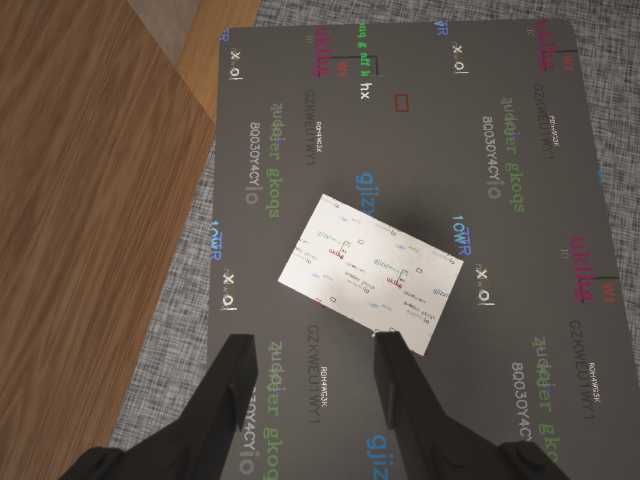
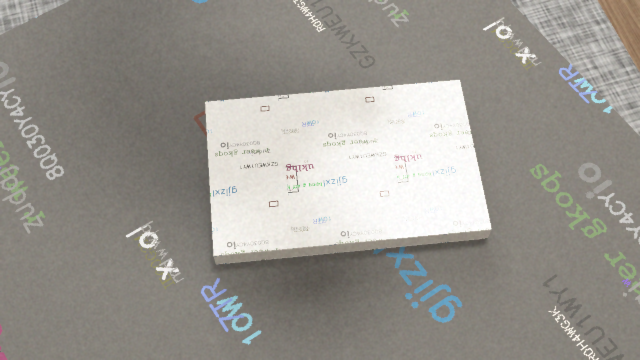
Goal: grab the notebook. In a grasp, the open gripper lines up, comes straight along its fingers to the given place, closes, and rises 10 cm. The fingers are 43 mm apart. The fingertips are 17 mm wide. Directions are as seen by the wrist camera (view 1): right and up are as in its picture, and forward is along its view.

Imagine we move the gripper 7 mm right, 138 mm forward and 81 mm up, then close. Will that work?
No.

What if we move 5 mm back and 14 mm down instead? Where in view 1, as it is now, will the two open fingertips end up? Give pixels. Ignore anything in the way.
(252, 401) and (377, 399)

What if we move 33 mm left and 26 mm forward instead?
(199, 329) and (291, 327)
